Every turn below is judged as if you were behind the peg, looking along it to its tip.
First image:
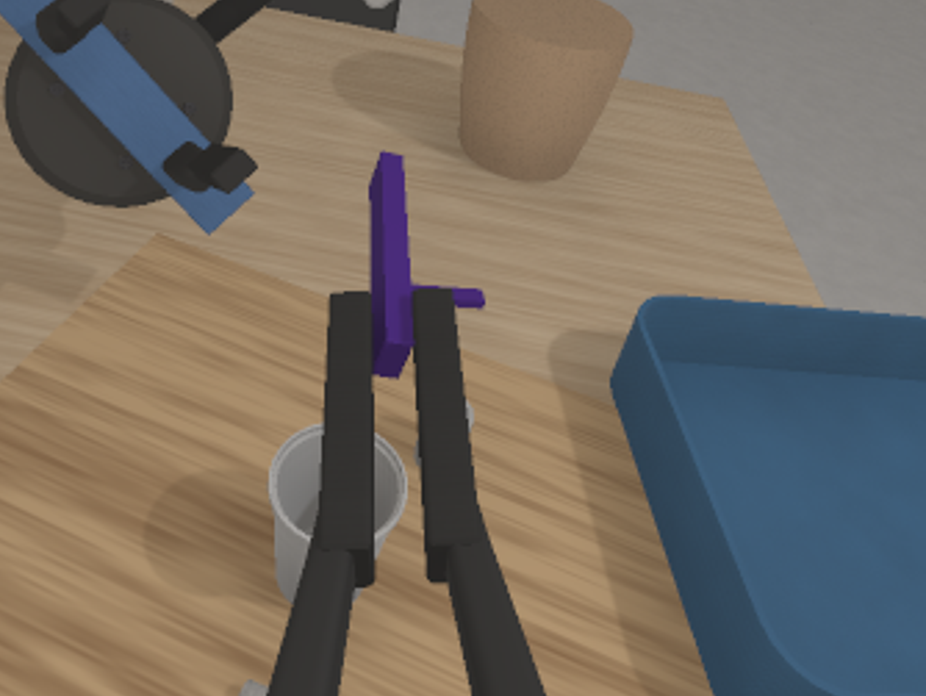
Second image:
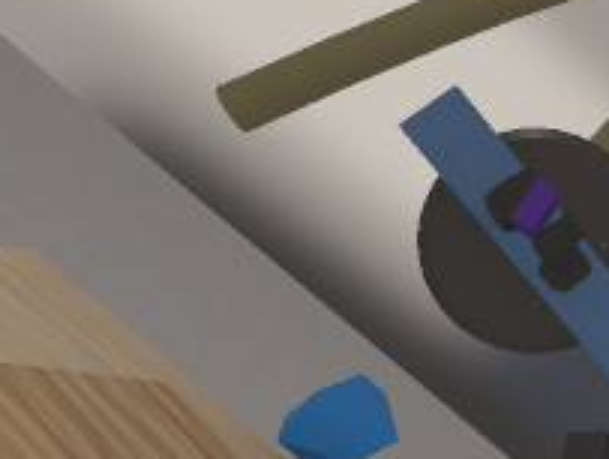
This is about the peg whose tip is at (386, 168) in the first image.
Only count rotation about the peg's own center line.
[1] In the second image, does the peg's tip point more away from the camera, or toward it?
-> Toward
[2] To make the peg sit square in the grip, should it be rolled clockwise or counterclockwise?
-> Counterclockwise
